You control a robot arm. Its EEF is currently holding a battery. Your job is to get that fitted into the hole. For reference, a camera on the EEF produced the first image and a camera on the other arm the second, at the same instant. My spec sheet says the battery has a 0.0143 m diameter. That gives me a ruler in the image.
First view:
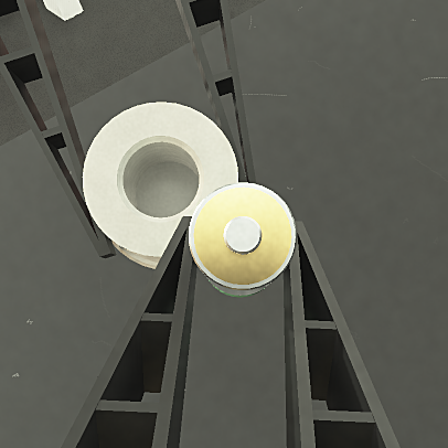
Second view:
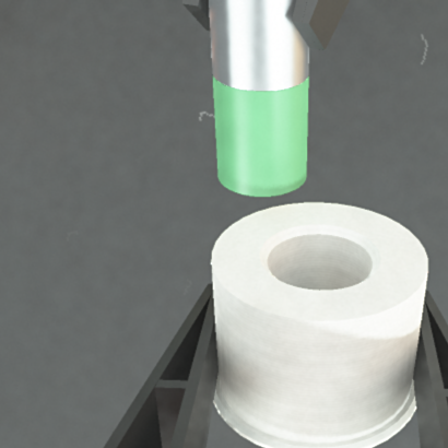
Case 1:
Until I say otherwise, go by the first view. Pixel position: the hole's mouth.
(160, 178)
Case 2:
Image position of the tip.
(240, 260)
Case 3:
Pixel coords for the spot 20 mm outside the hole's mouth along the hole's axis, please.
(149, 159)
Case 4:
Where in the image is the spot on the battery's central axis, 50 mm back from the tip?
(242, 235)
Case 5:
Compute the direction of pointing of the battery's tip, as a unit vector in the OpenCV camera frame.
[0.00, 0.06, 1.00]
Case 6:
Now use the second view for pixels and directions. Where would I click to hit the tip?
(262, 177)
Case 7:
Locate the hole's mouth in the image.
(320, 255)
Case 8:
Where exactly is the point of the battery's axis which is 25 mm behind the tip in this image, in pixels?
(259, 19)
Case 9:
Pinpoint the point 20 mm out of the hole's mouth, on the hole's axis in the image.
(325, 123)
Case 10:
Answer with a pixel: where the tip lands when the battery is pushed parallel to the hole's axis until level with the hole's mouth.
(262, 185)
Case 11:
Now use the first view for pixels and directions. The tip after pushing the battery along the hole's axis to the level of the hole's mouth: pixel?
(240, 261)
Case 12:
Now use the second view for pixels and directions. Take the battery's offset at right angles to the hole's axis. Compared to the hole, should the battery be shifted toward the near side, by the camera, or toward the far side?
Toward the near side, 21 mm.
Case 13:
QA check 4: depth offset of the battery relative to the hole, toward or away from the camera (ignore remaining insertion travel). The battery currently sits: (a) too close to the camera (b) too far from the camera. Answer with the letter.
b
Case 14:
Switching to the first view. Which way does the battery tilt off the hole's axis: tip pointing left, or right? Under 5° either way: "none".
none
